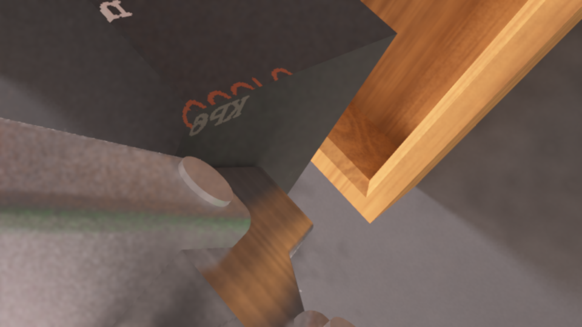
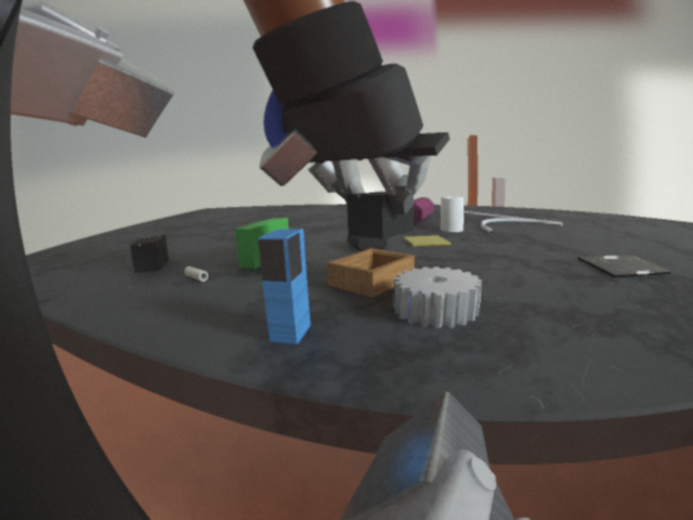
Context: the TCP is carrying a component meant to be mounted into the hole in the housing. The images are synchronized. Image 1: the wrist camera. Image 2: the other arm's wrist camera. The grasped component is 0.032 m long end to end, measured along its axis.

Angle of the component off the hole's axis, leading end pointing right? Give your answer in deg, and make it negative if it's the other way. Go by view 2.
0
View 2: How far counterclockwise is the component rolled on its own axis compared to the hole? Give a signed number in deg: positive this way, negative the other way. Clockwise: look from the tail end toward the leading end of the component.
1
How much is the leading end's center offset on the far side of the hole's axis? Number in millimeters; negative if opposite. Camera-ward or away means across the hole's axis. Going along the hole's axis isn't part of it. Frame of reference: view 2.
3.0
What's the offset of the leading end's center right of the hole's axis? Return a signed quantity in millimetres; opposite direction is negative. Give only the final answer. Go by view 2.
8.4
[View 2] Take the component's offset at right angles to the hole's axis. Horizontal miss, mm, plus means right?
8.4 mm
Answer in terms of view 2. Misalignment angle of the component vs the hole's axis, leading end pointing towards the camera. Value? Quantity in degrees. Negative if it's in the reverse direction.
0
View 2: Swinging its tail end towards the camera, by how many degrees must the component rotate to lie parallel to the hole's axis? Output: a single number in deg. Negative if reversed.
0
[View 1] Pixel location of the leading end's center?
(244, 77)
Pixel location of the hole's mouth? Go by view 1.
(362, 36)
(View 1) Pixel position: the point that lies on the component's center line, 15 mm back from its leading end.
(168, 105)
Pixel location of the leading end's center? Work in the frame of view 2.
(382, 232)
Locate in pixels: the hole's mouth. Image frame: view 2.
(371, 258)
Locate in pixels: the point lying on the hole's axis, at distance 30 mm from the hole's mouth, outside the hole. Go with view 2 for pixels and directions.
(371, 221)
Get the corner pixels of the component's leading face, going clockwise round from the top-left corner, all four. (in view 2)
(348, 235), (381, 227), (413, 230), (383, 239)
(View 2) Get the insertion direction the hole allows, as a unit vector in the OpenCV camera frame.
[0.04, 0.97, 0.26]
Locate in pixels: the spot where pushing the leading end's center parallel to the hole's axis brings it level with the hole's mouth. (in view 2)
(382, 257)
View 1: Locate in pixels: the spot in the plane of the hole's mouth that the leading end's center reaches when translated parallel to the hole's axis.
(323, 50)
